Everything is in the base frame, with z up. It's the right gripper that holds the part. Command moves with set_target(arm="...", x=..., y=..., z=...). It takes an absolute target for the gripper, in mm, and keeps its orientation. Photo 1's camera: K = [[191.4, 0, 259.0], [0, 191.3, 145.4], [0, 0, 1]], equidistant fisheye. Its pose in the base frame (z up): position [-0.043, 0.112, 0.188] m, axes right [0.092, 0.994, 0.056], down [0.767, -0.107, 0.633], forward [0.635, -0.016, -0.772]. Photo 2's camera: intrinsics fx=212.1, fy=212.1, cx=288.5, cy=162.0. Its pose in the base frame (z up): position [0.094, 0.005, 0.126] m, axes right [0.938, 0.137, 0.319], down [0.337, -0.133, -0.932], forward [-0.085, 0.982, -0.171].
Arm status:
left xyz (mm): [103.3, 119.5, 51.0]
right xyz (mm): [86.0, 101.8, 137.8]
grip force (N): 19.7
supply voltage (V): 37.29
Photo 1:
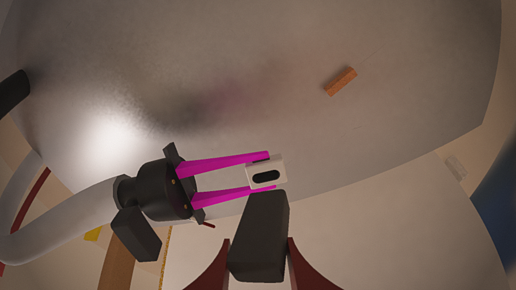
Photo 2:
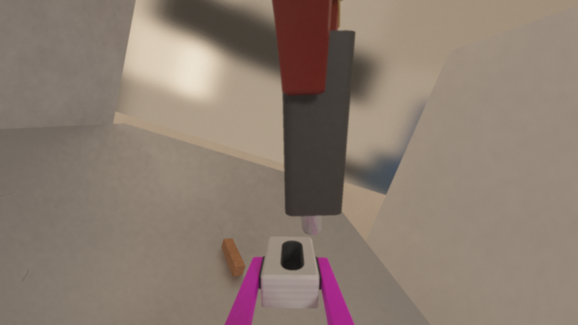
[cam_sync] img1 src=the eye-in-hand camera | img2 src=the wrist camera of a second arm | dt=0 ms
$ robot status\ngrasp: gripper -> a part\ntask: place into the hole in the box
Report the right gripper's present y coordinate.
101.8
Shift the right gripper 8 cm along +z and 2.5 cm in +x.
set_target(arm="right", x=111.0, y=101.8, z=217.8)
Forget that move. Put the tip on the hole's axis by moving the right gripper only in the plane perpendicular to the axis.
set_target(arm="right", x=77.6, y=98.5, z=135.0)
